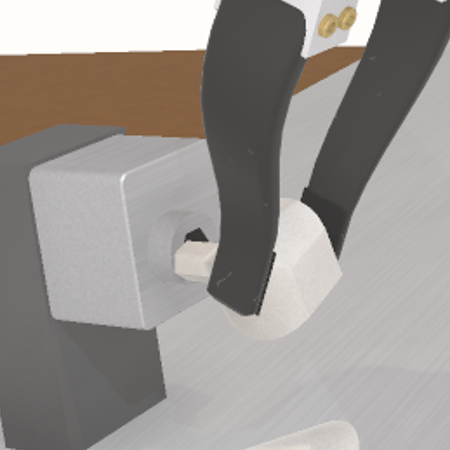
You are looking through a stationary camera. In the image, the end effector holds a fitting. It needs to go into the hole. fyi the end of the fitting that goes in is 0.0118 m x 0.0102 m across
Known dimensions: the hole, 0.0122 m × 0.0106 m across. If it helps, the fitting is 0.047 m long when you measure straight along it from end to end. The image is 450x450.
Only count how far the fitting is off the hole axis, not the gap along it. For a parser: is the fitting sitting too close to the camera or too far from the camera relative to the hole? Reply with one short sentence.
It is too close to the camera.
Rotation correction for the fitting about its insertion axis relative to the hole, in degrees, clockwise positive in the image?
+18.1
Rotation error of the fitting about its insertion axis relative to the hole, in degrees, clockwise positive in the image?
-18.1
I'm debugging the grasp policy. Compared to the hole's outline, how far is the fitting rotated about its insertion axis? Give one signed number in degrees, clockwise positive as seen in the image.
-18.1°
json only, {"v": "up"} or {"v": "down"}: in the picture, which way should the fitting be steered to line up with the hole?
{"v": "up"}
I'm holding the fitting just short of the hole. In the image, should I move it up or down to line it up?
up
